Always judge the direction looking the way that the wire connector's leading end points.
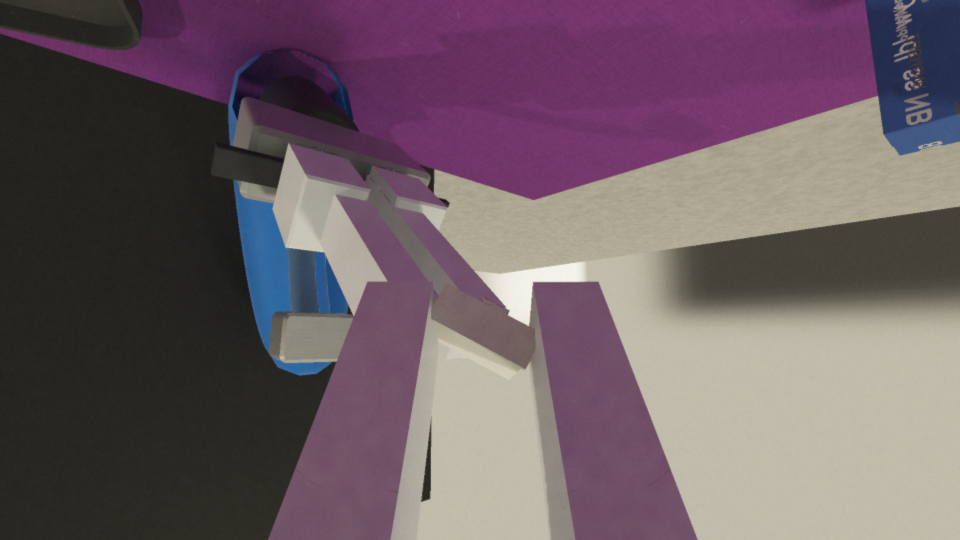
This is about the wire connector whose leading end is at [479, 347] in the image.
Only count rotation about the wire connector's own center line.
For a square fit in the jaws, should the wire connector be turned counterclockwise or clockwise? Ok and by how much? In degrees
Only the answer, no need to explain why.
Counterclockwise, 28°
